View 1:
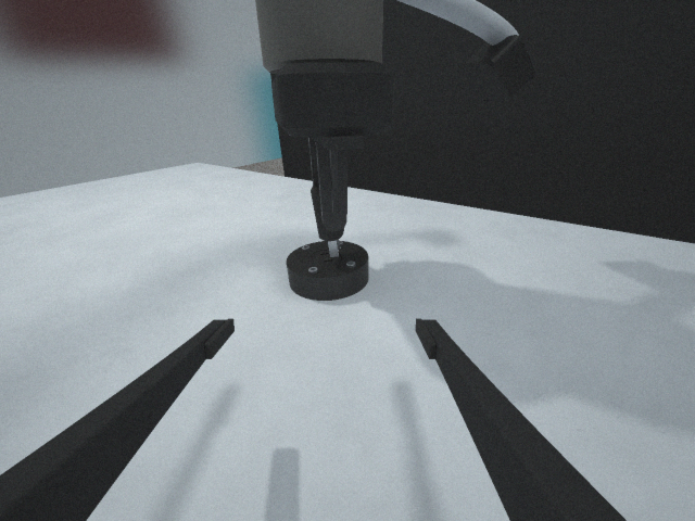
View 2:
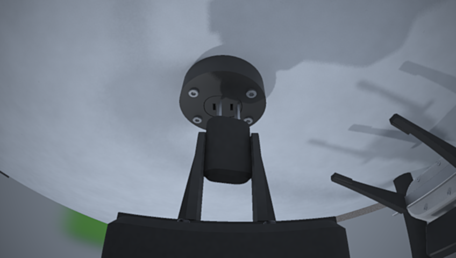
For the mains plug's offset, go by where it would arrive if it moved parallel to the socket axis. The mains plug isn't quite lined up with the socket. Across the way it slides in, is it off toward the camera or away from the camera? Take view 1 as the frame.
toward
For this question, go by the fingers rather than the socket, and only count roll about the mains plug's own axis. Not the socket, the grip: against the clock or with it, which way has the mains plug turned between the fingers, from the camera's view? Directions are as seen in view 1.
with
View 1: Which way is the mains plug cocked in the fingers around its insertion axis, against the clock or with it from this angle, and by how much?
With the clock, 18°
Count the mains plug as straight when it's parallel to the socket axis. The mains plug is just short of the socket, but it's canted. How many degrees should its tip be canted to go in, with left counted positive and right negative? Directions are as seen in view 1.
+5°
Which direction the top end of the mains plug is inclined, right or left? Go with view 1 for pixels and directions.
It is inclined to the left.
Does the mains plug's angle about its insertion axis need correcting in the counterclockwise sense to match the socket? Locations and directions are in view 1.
Yes.
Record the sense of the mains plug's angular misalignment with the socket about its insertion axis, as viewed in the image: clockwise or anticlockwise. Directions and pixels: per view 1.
clockwise
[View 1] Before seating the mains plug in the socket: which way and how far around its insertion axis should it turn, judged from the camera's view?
counterclockwise 18°
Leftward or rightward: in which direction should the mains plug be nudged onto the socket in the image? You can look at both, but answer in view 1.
Leftward
